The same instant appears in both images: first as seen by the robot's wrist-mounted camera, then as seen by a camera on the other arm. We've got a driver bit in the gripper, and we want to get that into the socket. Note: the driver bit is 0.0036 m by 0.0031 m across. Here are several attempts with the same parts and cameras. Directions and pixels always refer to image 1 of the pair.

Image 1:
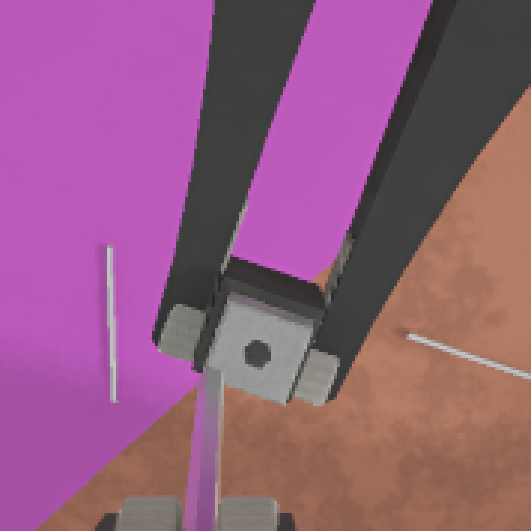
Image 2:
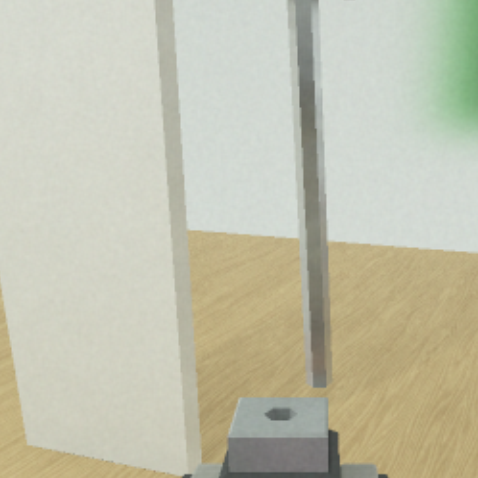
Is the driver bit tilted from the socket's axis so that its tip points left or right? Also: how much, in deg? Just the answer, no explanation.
left, 2°
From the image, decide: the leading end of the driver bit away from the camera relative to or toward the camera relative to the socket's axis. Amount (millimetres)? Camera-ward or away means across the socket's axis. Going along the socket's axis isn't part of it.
away, 3.4 mm
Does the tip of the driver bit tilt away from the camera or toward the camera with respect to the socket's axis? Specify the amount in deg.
toward, 2°
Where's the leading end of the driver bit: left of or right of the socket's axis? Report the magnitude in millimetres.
left, 6.1 mm
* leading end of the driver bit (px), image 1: (211, 378)
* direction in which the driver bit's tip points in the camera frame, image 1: [-0.04, -0.30, 0.95]
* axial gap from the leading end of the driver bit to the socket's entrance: 2.3 mm

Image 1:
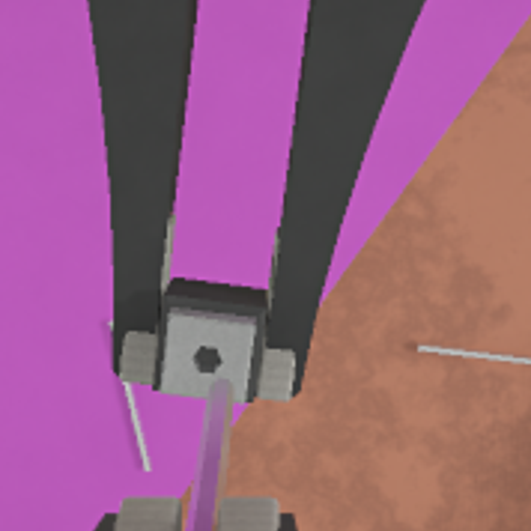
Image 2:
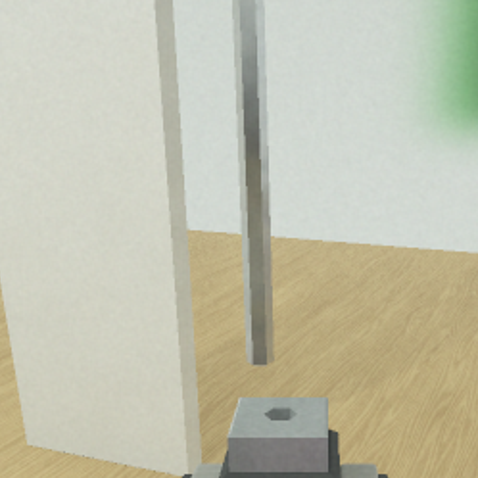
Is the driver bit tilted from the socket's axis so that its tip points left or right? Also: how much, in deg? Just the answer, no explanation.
0°
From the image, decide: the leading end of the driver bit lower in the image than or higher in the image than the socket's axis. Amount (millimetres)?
lower, 2.5 mm
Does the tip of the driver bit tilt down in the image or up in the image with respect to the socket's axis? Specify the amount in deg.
up, 4°
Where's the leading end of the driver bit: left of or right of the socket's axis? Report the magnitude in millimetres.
right, 2.4 mm
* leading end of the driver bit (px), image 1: (221, 388)
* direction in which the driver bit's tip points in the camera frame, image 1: [-0.02, -0.27, 0.96]
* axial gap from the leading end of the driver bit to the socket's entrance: 6.5 mm

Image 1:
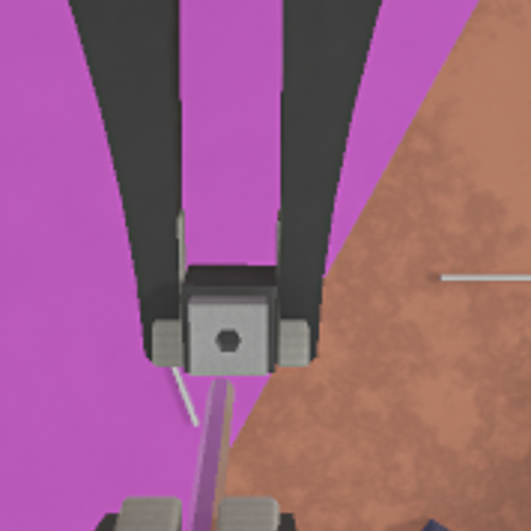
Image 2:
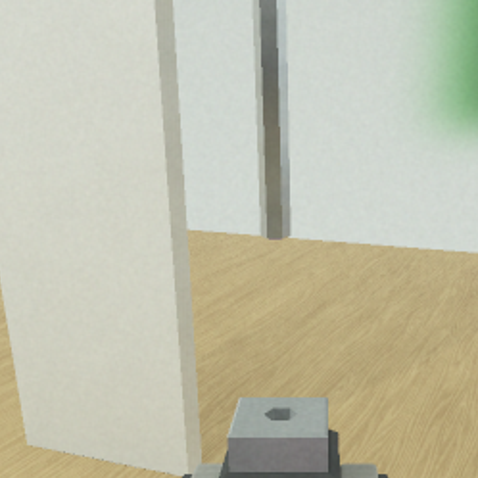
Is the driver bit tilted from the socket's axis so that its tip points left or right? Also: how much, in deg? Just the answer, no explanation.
0°
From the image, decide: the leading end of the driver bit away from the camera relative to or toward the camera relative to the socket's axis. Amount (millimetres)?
0.0 mm
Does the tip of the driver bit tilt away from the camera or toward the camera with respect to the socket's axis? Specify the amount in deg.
0°
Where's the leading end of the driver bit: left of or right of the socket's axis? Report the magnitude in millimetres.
0.0 mm
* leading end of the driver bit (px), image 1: (221, 388)
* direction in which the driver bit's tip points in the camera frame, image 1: [-0.02, -0.27, 0.96]
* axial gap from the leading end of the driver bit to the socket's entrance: 23.4 mm
